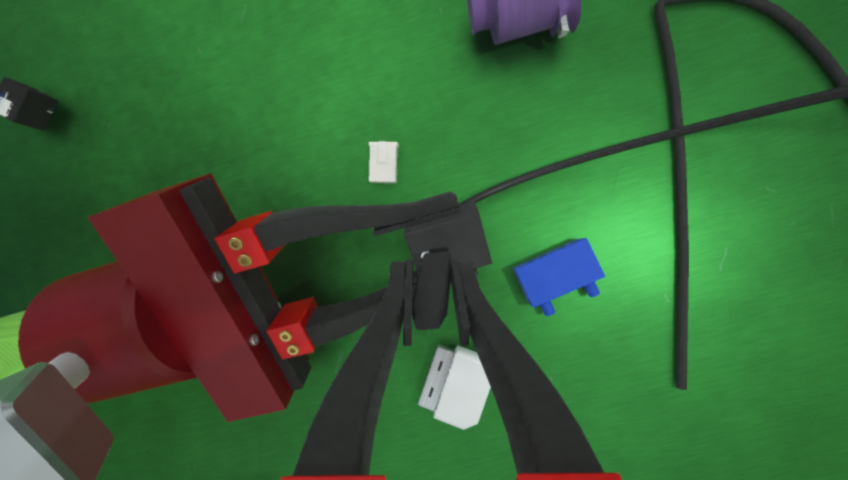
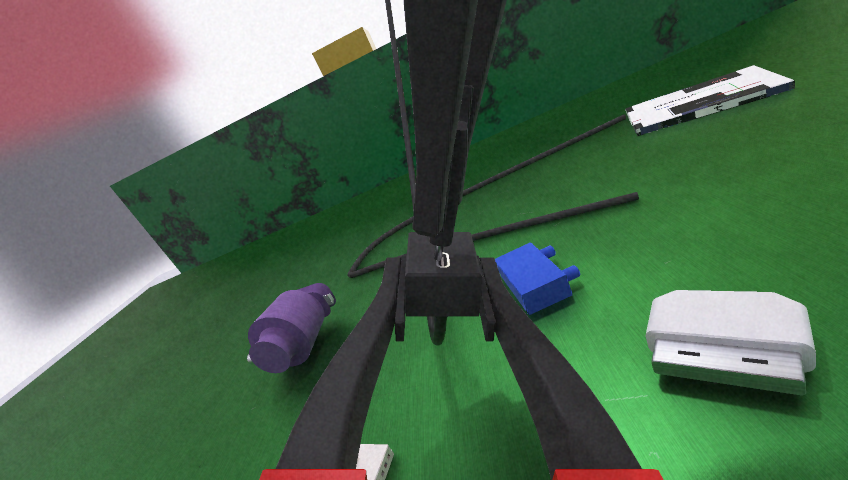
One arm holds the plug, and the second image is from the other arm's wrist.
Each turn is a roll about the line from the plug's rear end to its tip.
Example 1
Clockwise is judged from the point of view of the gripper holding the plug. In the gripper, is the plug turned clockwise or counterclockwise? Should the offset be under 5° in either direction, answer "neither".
Counterclockwise
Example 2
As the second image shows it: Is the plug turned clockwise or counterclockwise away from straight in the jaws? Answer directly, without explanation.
Counterclockwise
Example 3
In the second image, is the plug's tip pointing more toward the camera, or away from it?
Away
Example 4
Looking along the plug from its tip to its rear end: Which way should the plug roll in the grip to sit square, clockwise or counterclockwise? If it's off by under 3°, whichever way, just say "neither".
Counterclockwise
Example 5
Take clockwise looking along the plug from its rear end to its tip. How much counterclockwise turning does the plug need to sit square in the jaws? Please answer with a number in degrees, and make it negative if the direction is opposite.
-13
